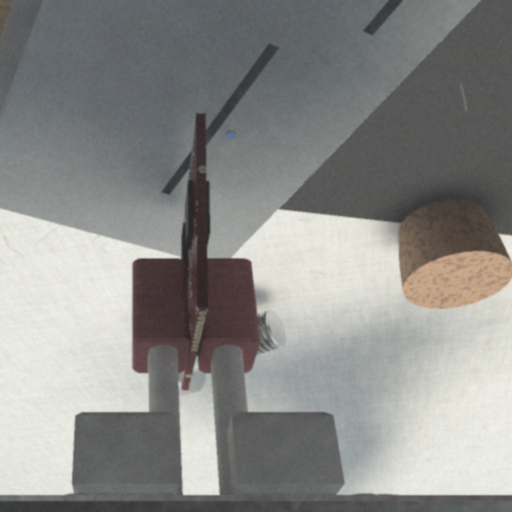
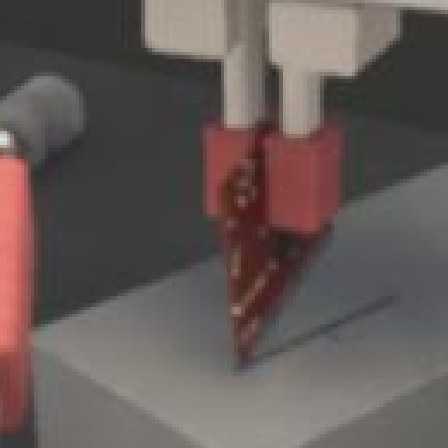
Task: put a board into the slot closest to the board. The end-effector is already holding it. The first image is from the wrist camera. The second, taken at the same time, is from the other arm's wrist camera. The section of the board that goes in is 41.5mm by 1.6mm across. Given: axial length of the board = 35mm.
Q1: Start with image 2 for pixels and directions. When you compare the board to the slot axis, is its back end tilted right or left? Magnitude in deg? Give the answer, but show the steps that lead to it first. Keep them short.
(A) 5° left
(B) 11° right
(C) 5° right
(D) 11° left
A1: Leading end at (287, 297)
30 mm back along its center line: (272, 155)
If it were straight, that would be at (286, 145)
The difference has a component of 13.5 px left
At about 5.73 px/mm, that's 13.5 / 5.73 = 2.4 mm
Its back end leans asin(2.4 / 30) = 5° that way, so its leading end points right
Final answer: A

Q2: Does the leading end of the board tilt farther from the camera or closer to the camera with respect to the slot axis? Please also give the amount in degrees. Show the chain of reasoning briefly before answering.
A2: If it were straight, the board would be seen about 63° from end-on
It's seen about 56° from end-on
Its back end leans 63 - 56 = 7° closer to the camera, so its leading end points farther from the camera
Final answer: farther, 7°

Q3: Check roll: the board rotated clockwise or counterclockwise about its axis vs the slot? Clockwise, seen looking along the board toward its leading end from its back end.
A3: counterclockwise

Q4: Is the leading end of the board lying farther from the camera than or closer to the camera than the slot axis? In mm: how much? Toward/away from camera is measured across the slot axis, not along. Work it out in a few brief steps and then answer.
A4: Image 2: leading end at (287, 297), slot at (319, 331)
Image 1: leading end at (191, 182), slot at (213, 128)
Let g be the gap along the axis, d the offset away from image 2's camera, and s the offset to the right in image 2
s ≈ -5.8 mm
In image 2 it looks 6.3 mm out along the axis: 0.88 g + 0.48 d + 0.01 s = 6.3
In image 1 it looks 9.6 mm out along the axis: 0.7 g - 0.69 d - 0.17 s = 9.6
Solving: g = 9.0 mm, d = -3.3 mm
Final answer: closer, 3.3 mm
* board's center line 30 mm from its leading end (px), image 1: (192, 328)
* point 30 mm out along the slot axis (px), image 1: (223, 255)
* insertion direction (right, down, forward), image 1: [0.01, -0.84, 0.54]
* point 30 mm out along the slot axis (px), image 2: (319, 184)
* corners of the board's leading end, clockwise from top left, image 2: (325, 238), (332, 239), (246, 362), (238, 361)
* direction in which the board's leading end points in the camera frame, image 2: [0.13, 0.84, 0.52]
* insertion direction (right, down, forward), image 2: [0.04, 0.91, 0.42]
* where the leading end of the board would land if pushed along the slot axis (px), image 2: (288, 340)
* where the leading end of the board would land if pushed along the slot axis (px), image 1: (190, 148)

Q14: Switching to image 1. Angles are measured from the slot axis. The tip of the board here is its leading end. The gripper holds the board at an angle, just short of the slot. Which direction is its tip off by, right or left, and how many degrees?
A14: Right, 2 degrees
